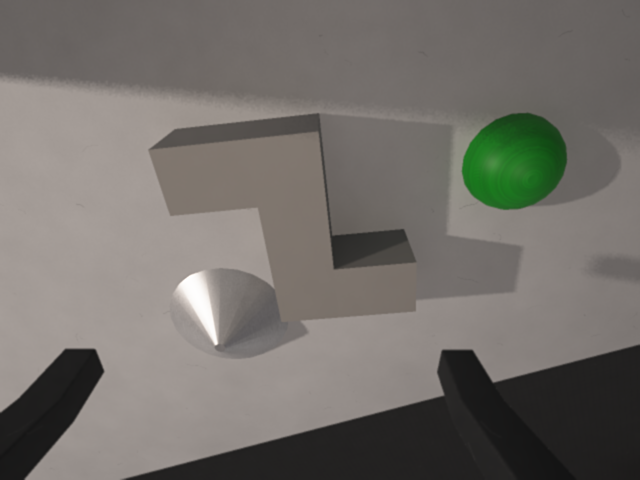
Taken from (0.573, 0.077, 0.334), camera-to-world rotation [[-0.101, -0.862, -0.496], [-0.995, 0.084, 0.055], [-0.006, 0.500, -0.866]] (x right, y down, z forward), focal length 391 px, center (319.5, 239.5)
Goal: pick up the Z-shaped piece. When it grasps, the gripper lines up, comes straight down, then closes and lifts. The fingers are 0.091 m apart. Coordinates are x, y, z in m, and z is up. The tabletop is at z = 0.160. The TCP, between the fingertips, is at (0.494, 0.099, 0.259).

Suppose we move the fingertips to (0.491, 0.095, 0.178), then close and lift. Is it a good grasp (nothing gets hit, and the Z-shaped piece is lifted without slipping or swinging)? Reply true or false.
true

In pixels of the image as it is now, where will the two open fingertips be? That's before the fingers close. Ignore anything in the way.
(198, 226) and (400, 226)

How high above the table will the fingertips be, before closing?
0.018 m

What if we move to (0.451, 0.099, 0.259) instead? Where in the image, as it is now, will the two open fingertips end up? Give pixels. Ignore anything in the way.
(150, 454) and (432, 455)

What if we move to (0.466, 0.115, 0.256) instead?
(89, 419) and (380, 420)

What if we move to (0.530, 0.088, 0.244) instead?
(117, 211) and (472, 212)

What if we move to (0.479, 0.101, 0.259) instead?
(112, 396) and (428, 397)

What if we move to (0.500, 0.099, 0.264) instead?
(82, 356) and (444, 357)

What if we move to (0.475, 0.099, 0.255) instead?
(130, 393) and (432, 394)

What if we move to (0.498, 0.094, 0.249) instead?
(129, 320) and (446, 321)
